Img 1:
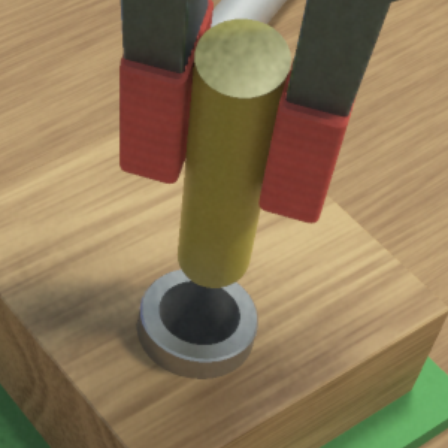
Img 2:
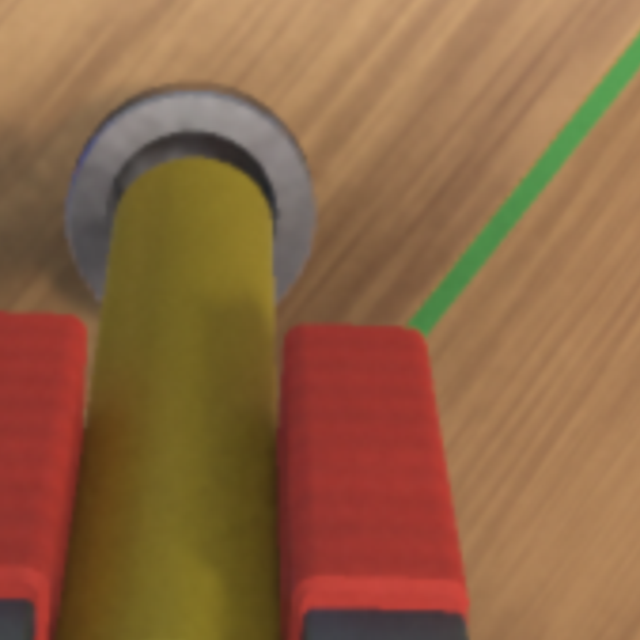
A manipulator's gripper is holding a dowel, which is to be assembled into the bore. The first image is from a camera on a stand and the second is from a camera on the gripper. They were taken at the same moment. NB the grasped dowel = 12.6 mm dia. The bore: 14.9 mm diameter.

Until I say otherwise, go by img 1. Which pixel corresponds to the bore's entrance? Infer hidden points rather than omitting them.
(199, 312)
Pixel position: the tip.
(213, 255)
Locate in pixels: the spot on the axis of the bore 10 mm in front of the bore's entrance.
(207, 277)
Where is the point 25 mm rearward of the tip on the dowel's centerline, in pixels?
(224, 181)
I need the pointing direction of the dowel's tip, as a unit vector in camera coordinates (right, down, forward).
[0.03, 0.41, 0.91]
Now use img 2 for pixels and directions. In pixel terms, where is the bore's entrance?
(191, 216)
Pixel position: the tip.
(192, 230)
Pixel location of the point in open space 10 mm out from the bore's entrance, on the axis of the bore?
(191, 242)
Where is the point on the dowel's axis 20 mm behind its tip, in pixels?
(184, 364)
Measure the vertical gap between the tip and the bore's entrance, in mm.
14
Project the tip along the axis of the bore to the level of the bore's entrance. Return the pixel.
(193, 195)
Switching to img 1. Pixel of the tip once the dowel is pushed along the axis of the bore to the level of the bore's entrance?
(202, 304)
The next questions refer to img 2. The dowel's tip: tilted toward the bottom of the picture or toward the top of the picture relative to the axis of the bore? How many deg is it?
15 deg up
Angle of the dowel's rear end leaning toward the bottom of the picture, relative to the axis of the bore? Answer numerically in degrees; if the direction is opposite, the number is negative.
15
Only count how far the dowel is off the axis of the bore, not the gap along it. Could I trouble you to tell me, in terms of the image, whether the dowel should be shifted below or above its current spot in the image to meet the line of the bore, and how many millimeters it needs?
Below, 2 mm
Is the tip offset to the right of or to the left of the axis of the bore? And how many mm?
0 mm
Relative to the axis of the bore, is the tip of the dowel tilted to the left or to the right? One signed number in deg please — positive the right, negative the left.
2
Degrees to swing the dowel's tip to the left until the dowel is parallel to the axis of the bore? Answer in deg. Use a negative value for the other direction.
2
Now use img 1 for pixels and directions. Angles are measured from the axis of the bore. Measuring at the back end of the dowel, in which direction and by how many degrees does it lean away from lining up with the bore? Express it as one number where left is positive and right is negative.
+2°
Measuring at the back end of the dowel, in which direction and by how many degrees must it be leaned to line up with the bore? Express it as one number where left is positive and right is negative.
-2°
